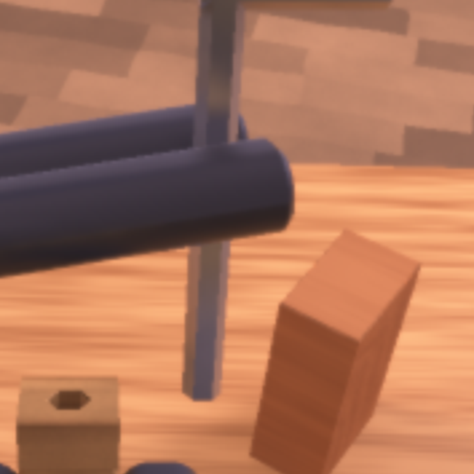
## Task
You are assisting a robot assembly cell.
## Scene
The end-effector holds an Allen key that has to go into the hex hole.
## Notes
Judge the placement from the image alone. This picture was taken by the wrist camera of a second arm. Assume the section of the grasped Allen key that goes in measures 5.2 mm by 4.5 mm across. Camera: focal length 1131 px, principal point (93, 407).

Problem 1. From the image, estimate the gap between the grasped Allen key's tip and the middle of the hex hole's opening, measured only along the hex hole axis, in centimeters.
0.2

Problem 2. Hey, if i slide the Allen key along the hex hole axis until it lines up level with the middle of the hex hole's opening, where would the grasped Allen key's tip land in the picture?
(200, 404)

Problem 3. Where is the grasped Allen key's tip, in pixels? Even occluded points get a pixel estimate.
(201, 394)

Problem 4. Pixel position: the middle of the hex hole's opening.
(68, 399)

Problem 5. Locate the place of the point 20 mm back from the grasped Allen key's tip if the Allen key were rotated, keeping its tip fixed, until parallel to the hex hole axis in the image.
(208, 253)

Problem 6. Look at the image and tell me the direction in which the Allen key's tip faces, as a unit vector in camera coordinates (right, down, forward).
[0.00, 0.86, 0.51]

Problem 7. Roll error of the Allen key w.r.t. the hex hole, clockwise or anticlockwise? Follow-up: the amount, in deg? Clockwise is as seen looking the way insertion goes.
Hard to tell from this view: somewhere between 24 degrees clockwise and 9 degrees anticlockwise. I'd look again from closer, or from another side.

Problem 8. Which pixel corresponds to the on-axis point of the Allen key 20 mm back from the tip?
(208, 253)

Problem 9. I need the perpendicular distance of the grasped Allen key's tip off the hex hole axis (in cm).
1.8
